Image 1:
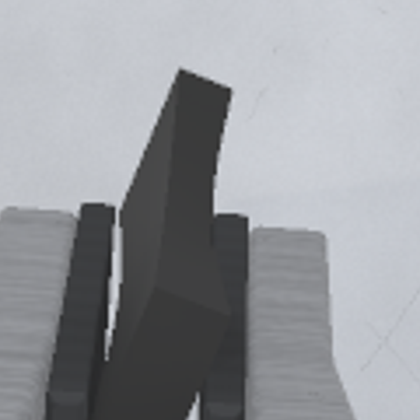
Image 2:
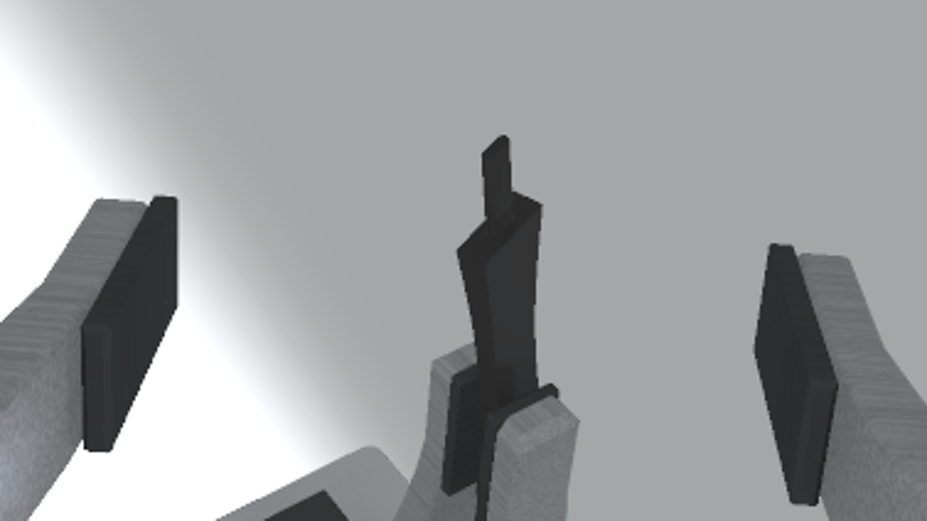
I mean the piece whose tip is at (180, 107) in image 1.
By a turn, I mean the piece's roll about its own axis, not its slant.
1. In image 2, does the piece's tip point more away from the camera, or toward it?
toward
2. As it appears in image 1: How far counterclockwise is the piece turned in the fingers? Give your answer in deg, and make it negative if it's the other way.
-18
